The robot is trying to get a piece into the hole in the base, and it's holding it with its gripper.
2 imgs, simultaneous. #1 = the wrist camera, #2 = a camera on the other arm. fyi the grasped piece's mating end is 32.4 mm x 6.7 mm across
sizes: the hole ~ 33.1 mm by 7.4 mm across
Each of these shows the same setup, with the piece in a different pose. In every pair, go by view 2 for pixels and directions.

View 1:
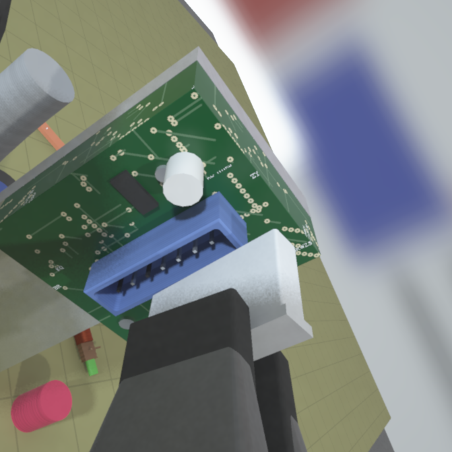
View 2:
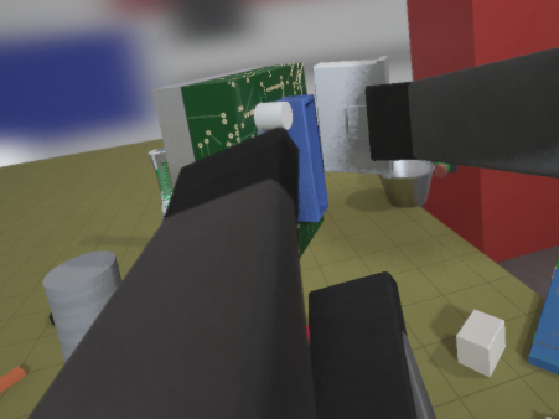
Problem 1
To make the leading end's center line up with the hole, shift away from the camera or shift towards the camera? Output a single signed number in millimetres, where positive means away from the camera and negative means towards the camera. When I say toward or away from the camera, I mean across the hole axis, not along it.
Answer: -2.9

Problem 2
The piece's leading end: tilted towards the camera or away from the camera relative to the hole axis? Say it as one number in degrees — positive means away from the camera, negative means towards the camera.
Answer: 0

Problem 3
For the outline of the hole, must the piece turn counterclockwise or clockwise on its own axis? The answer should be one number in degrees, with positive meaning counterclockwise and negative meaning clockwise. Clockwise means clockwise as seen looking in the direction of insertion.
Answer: -5

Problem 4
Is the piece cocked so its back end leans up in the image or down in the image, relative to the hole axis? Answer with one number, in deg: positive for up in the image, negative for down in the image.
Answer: -3
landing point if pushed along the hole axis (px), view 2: (318, 118)

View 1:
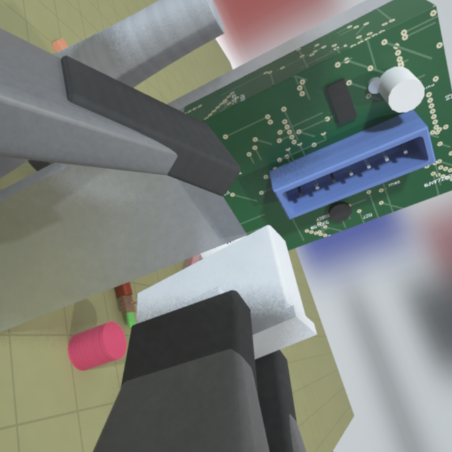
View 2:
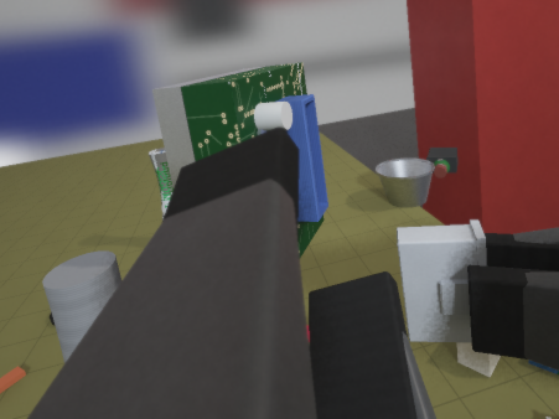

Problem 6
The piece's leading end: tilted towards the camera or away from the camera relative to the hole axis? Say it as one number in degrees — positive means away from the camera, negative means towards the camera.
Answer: -7

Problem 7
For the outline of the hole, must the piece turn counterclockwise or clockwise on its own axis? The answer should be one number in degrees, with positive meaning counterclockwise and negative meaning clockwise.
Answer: -8

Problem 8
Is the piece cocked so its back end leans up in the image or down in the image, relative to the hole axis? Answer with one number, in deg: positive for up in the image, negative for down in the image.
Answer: +5
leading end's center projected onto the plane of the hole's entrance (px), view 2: (320, 277)

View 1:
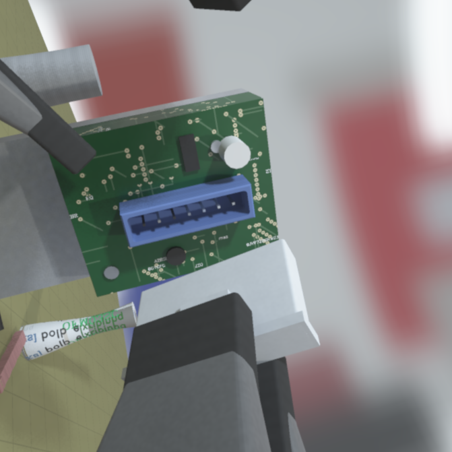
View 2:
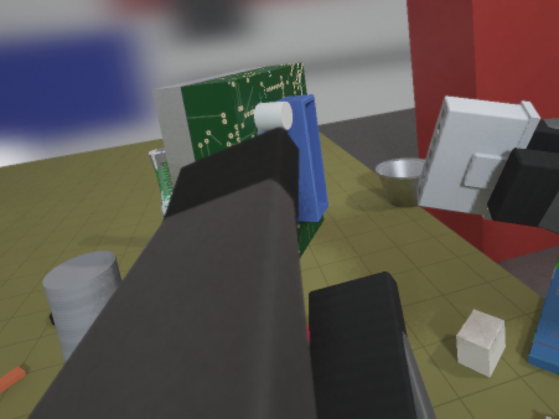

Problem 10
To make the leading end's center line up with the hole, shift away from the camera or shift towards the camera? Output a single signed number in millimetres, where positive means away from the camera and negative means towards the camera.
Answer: 0.0

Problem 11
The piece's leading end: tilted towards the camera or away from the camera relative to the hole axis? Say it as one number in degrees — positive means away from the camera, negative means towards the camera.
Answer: -17

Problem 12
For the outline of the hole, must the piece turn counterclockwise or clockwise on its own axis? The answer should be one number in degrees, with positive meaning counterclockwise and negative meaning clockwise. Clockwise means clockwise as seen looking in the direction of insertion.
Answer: -20

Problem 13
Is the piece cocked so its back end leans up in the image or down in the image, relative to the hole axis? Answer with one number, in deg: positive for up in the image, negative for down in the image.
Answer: -9
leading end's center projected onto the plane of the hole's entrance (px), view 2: (316, 156)

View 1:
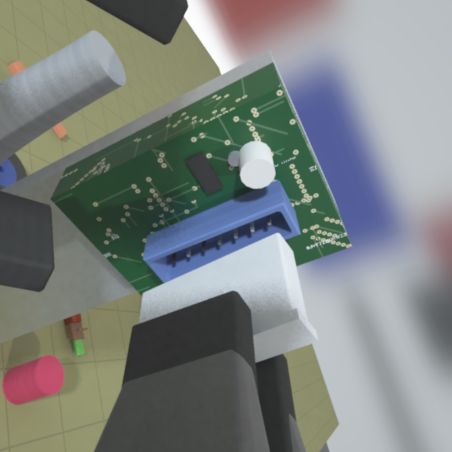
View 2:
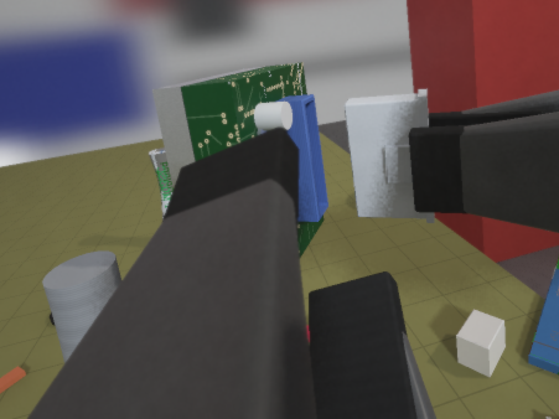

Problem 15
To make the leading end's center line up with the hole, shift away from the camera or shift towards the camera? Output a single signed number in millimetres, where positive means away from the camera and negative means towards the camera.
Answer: +4.1

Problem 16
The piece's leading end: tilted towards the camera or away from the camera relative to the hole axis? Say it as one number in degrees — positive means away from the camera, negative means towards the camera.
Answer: -3

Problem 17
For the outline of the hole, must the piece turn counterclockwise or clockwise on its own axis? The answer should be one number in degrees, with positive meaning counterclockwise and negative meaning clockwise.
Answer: -5

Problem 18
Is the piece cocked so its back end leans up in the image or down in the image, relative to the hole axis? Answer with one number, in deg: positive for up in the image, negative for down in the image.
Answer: 0
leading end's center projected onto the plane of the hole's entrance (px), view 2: (312, 159)
